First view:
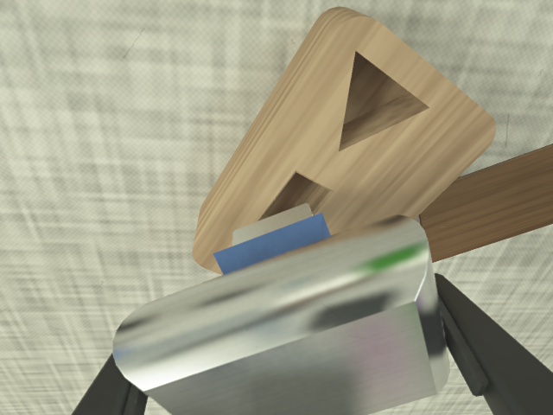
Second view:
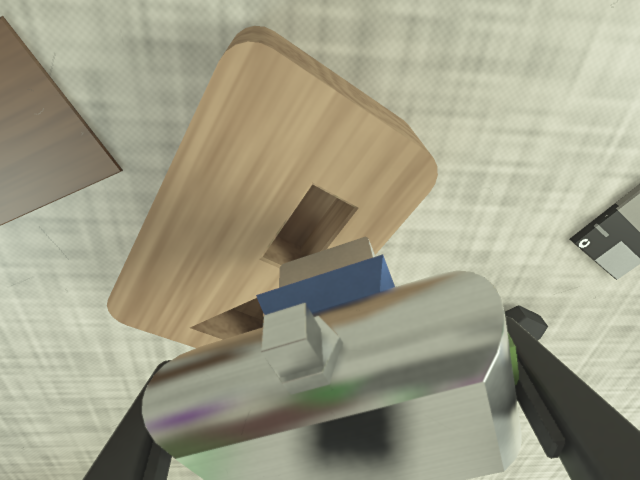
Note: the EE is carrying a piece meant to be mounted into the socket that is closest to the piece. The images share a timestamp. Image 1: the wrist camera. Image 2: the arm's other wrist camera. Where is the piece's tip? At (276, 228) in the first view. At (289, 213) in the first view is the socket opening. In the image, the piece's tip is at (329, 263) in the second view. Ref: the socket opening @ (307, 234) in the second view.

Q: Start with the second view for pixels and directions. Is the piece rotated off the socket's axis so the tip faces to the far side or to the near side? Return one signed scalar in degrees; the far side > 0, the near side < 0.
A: -2
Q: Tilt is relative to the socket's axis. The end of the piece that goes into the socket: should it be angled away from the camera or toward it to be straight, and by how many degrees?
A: Away from the camera, 2°
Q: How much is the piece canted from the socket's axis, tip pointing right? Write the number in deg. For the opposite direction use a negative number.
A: 2
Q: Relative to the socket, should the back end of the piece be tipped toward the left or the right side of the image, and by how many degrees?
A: Toward the right side, 2 degrees
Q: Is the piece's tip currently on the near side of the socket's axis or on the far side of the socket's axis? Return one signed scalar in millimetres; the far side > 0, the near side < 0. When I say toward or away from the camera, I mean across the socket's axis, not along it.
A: 2.7
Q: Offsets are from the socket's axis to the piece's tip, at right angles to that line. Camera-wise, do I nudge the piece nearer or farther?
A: nearer
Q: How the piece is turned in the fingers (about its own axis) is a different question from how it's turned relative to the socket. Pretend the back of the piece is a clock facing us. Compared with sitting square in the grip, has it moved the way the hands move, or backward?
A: It has moved backward, 15°.
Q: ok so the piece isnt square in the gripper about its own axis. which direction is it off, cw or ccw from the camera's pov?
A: ccw
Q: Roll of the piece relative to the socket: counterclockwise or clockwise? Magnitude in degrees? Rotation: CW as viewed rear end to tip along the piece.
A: Clockwise, 36°
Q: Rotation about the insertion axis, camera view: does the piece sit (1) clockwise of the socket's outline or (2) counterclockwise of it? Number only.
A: 1
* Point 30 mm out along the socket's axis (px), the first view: (301, 281)
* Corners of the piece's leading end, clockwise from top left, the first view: (235, 229), (306, 202), (316, 227), (248, 252)
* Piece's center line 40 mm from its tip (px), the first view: (294, 345)
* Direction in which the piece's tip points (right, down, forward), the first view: [-0.10, -0.55, 0.83]
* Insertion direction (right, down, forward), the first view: [-0.07, -0.58, 0.81]
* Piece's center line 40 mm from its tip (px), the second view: (345, 408)
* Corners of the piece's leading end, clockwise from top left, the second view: (282, 264), (365, 236), (376, 263), (297, 288)
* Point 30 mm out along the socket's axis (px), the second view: (313, 312)
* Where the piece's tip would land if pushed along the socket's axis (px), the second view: (326, 240)
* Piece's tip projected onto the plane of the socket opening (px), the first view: (273, 208)
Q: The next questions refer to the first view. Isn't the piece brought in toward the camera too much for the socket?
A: Yes
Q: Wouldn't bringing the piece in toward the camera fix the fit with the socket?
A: No
